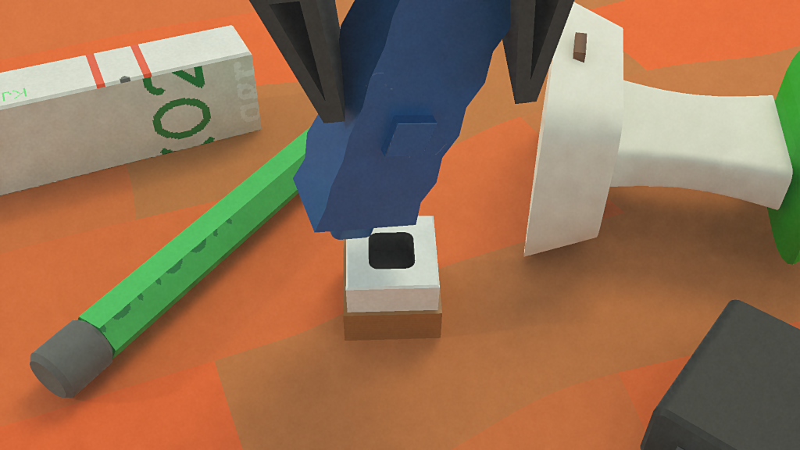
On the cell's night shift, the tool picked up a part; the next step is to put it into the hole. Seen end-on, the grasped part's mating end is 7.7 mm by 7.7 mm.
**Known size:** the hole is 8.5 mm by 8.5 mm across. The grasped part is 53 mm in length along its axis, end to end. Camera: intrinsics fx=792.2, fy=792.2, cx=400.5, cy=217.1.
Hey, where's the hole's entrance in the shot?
(391, 250)
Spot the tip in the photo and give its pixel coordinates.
(346, 223)
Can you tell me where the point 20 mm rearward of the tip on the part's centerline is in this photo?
(379, 140)
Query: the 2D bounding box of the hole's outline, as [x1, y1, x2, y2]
[368, 231, 415, 269]
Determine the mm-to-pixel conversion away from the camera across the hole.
4.3
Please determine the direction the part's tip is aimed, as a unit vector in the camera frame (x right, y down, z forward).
[-0.31, 0.68, 0.67]
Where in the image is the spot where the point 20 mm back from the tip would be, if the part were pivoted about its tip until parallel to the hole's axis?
(341, 143)
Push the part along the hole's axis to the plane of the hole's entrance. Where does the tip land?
(347, 247)
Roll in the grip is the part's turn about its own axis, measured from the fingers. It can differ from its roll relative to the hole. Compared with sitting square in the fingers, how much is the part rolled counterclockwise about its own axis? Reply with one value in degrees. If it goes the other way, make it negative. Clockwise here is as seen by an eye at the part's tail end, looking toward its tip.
20.3
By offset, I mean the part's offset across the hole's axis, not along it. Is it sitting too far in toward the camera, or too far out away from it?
Too far out away from it
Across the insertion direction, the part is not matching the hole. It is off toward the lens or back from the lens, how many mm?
Back from the lens, 1 mm.
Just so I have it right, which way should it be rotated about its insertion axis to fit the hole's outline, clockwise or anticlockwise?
Clockwise
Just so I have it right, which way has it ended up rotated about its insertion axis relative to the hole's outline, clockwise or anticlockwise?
Anticlockwise
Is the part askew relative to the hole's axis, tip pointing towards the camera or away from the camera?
towards
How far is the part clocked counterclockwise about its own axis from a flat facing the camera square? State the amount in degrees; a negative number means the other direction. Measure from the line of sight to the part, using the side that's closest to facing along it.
34.8
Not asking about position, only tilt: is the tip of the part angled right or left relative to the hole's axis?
left
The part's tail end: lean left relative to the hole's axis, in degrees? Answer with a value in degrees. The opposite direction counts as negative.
-17.6
